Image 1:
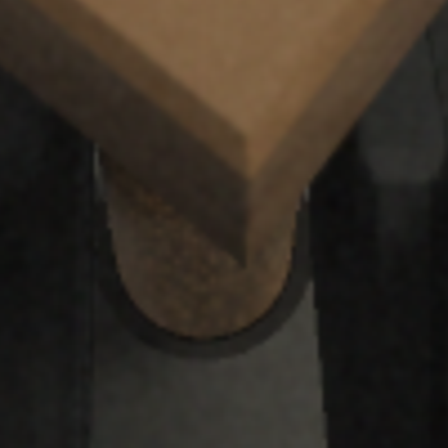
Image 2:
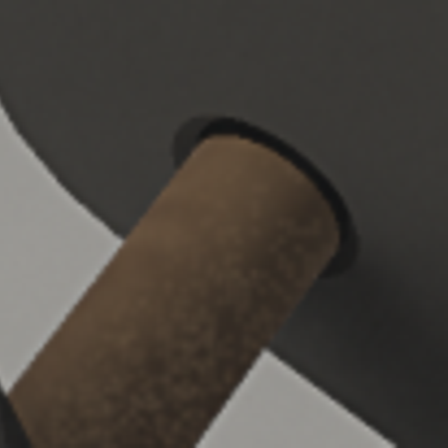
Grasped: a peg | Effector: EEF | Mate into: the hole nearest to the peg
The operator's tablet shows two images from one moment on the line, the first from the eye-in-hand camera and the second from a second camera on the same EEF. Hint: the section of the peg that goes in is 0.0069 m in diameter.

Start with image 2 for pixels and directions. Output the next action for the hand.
It's lined up and straight, so push it straight in.
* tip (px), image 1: (203,243)
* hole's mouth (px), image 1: (203,240)
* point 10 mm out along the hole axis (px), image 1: (202,188)
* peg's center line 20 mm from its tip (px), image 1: (200,131)
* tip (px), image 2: (264,200)
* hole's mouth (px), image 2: (263,197)
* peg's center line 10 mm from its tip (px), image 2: (139,368)
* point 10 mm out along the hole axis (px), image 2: (138,364)
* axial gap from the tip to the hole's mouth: 0.2 mm
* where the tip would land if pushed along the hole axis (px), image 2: (266,197)
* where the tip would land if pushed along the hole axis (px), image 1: (203,244)
